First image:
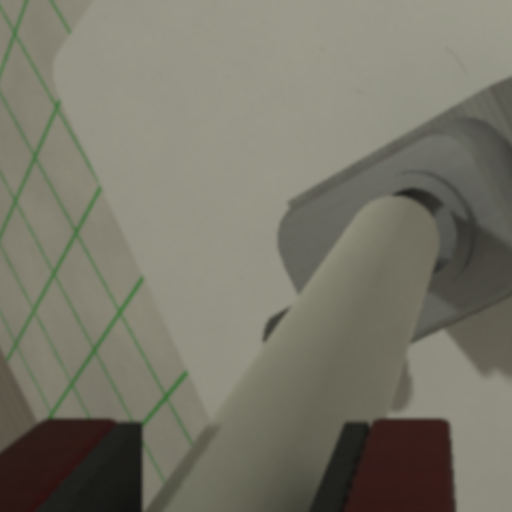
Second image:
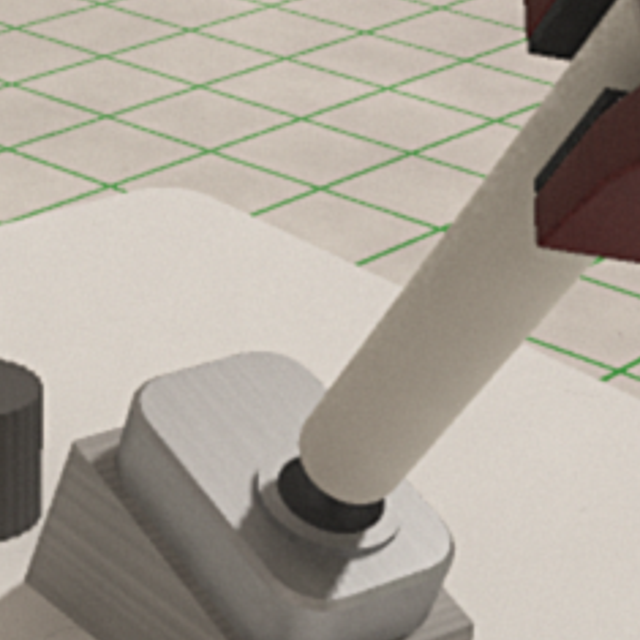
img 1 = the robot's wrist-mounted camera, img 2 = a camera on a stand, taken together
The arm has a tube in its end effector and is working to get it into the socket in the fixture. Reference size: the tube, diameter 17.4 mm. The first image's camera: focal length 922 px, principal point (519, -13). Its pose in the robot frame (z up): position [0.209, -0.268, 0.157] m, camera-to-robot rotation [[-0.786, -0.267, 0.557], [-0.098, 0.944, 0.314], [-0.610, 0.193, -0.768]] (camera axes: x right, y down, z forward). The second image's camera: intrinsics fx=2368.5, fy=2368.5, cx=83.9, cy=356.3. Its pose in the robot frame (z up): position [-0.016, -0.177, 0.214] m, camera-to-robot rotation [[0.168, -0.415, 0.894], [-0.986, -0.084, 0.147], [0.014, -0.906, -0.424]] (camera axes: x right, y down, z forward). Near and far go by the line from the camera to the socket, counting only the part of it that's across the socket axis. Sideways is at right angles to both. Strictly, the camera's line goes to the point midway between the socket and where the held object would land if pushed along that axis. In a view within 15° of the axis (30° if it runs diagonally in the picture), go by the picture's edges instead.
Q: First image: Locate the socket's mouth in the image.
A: (416, 232)
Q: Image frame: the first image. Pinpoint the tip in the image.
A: (393, 241)
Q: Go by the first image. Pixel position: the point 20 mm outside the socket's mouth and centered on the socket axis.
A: (365, 262)
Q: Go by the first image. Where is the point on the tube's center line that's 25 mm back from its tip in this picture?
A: (372, 283)
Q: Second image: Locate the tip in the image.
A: (352, 451)
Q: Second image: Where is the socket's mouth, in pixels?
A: (331, 492)
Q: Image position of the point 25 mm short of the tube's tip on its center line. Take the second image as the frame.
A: (408, 382)
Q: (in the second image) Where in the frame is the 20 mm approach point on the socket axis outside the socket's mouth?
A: (366, 401)
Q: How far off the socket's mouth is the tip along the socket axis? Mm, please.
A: 9 mm
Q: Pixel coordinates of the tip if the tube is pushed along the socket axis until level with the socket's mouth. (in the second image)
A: (336, 493)
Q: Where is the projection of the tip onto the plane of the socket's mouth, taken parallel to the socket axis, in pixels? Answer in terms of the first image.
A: (416, 228)
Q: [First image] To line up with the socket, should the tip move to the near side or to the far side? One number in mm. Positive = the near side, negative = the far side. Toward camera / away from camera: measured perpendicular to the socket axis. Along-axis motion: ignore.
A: 0
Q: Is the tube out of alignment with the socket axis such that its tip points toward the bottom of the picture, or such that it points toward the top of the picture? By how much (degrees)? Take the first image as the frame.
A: 10° up
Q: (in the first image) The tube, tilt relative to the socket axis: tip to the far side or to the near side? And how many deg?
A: 19° to the far side
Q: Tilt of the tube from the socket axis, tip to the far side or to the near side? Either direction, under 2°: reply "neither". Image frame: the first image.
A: Far side
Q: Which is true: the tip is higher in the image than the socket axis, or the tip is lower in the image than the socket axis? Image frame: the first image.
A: Higher
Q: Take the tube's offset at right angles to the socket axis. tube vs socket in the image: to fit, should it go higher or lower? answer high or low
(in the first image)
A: low
